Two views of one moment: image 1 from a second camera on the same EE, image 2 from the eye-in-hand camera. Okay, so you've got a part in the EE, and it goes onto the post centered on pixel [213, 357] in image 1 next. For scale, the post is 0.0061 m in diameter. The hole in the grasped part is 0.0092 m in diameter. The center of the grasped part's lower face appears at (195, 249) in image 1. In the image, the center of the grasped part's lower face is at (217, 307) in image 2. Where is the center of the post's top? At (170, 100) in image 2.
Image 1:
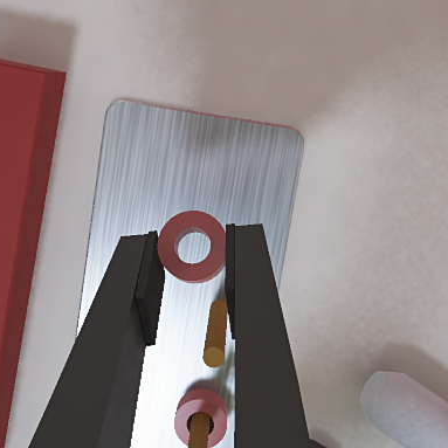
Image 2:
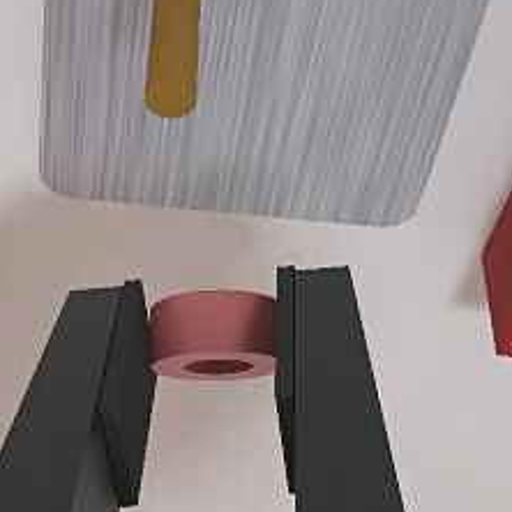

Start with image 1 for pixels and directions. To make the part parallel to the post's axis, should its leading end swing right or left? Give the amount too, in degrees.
5 degrees left

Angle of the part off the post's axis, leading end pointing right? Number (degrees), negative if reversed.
5

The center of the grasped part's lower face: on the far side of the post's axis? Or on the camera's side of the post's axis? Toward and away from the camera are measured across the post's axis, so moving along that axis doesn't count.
Camera's side

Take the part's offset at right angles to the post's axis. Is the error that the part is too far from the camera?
No

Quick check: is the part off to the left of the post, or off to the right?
It's off to the left.

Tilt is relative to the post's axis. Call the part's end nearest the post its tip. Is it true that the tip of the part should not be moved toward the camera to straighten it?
No

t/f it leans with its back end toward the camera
true
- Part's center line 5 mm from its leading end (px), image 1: (193, 246)
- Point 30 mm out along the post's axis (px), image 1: (207, 410)
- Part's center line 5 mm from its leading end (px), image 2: (217, 344)
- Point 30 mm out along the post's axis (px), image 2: (157, 300)
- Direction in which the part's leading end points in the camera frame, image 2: [-0.03, -0.93, 0.36]
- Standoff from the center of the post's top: 5.9 mm
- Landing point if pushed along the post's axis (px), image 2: (218, 272)
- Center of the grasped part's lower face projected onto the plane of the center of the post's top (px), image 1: (197, 244)
